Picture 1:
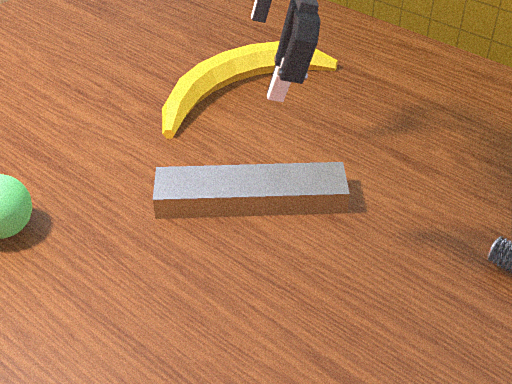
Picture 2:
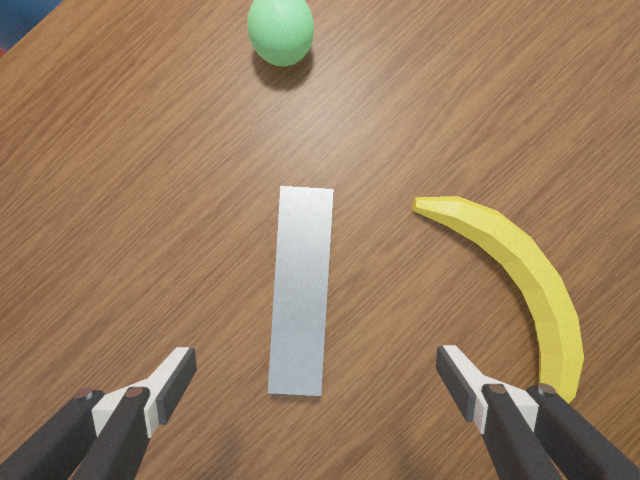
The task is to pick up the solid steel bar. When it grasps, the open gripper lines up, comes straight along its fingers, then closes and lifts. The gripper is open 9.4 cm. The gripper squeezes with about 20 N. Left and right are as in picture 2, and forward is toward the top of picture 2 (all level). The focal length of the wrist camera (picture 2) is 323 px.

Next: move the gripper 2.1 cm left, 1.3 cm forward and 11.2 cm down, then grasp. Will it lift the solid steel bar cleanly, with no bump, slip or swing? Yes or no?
Yes
